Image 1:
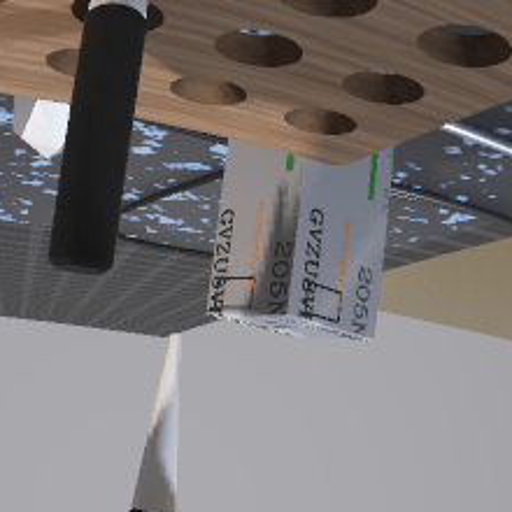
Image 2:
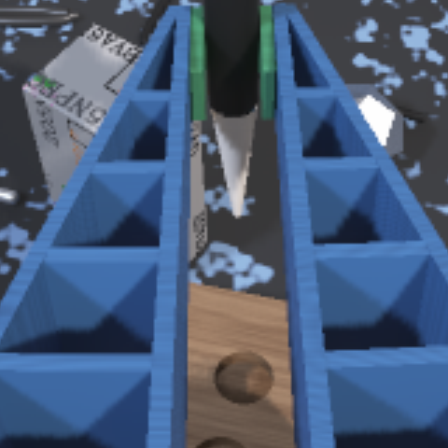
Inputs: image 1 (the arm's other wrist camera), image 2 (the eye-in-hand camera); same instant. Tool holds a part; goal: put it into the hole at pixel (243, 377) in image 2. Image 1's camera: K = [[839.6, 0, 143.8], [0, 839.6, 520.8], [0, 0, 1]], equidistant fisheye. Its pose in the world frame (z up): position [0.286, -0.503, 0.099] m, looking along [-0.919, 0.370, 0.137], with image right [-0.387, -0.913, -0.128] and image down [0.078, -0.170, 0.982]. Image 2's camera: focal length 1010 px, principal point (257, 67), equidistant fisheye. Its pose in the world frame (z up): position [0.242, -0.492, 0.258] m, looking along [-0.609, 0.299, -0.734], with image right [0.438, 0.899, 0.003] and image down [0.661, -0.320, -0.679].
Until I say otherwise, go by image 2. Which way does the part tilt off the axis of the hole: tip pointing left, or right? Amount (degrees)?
0°
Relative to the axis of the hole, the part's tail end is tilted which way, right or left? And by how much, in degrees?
0°
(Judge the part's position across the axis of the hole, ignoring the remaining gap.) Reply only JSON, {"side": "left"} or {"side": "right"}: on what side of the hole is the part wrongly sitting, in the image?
{"side": "left"}
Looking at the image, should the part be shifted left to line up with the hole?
No
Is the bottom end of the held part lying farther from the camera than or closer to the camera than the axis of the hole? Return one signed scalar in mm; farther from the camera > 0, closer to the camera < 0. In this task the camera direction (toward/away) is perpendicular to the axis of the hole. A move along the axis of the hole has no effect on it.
17
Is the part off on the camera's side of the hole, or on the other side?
the other side
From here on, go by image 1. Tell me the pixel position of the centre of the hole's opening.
(208, 91)
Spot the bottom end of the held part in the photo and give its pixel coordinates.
(175, 334)
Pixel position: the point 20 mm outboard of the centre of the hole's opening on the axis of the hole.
(195, 194)
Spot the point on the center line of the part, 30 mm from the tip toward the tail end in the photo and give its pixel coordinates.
(156, 486)
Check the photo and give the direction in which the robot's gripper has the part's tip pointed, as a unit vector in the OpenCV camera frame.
[0.12, -0.98, -0.17]
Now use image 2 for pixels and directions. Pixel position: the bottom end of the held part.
(237, 213)
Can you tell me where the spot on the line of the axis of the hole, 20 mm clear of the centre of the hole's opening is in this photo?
(243, 338)
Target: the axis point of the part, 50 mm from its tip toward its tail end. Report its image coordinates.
(232, 38)
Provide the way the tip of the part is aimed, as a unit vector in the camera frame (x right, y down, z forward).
[0.00, 0.71, 0.71]
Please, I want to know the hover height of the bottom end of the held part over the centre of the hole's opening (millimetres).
44 mm
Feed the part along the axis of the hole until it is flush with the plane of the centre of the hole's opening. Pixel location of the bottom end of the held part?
(239, 315)
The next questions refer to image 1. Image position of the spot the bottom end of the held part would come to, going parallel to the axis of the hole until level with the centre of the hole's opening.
(203, 121)
